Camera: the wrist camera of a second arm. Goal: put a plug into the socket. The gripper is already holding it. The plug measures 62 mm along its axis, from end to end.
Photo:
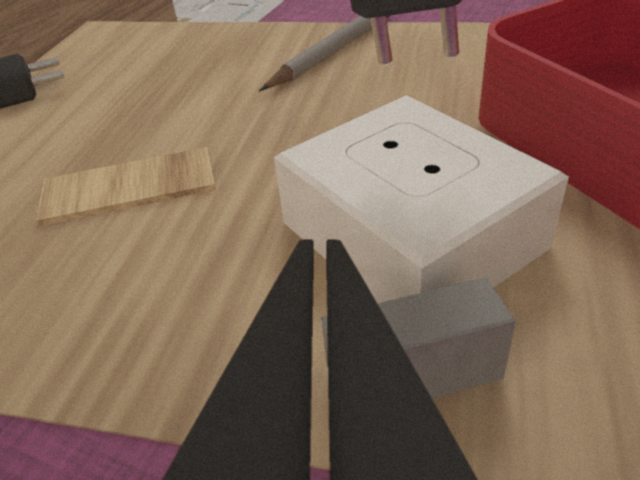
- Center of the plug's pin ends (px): (418, 58)
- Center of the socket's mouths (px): (410, 156)
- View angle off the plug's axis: 65°
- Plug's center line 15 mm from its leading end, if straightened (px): (419, 6)
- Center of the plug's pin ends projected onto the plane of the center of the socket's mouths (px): (415, 146)
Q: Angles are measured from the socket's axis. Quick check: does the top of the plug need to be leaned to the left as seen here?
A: No.
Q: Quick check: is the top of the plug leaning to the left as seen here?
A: Yes.
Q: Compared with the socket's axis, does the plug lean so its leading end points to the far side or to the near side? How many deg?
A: Far side, 1°
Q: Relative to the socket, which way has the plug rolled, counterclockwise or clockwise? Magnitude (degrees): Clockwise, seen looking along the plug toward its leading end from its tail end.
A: Counterclockwise, 42°
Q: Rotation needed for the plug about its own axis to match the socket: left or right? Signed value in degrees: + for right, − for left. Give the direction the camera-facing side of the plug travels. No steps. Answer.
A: -42
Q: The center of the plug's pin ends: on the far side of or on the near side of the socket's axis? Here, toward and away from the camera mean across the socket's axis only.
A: Far side
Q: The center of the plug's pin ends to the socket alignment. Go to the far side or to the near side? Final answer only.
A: Near side
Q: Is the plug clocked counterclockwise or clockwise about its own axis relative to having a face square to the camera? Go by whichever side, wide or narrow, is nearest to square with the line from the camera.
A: Clockwise
